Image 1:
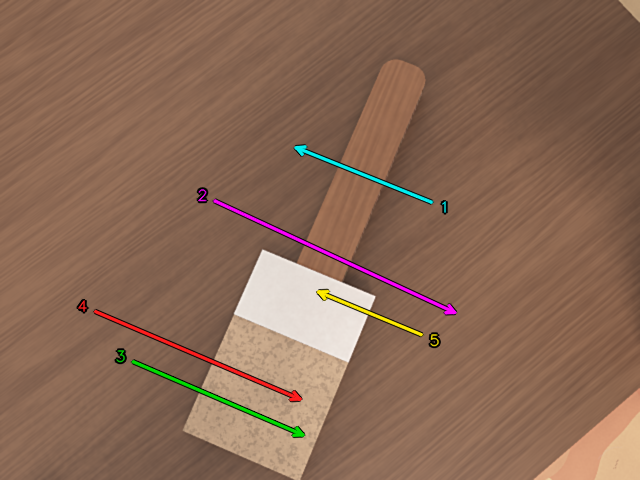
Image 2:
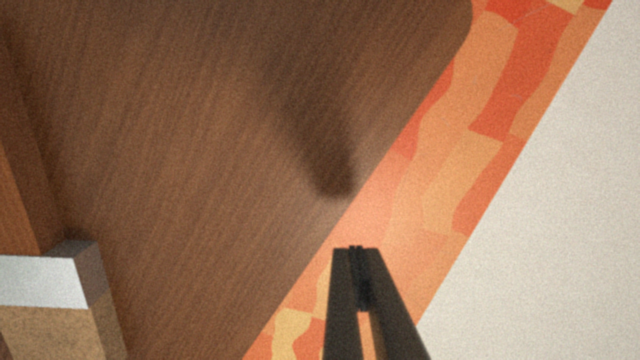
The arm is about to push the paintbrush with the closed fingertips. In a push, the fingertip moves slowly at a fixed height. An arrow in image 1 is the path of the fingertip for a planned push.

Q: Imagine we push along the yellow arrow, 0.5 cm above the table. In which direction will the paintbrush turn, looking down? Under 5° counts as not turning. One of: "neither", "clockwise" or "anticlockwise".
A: neither
